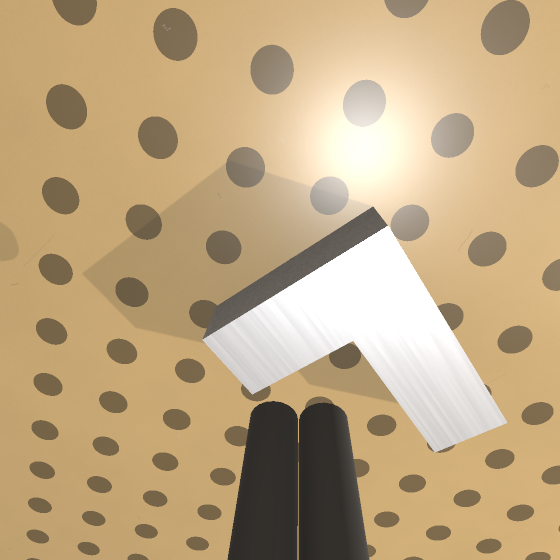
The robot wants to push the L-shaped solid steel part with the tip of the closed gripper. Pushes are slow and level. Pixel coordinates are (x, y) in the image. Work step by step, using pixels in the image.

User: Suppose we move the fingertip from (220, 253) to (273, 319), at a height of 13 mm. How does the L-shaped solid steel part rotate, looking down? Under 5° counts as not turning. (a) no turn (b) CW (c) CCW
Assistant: Center of mass: (364, 331)
Looking along the push, its line passes 22 mm right of the center of mass.
Pushing on the right turns it counterclockwise.
Answer: c
